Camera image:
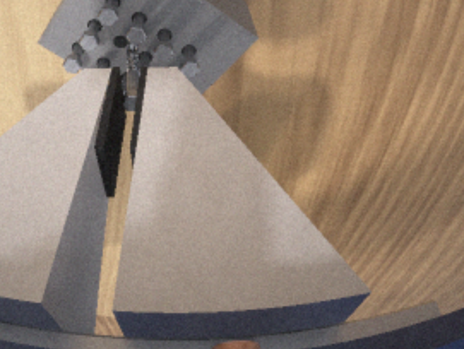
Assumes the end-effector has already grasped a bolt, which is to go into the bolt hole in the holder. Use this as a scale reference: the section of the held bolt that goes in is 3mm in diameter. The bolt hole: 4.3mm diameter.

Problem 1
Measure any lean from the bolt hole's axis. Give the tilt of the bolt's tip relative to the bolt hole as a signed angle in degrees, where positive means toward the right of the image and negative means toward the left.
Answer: -6°

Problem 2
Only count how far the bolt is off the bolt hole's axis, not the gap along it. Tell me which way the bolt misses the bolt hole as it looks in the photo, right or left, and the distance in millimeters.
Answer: Right, 3.5 millimeters

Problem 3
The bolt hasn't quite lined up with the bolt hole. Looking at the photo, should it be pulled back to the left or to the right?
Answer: It should be pulled back to the left.

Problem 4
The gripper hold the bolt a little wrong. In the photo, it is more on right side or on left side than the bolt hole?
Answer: Right side
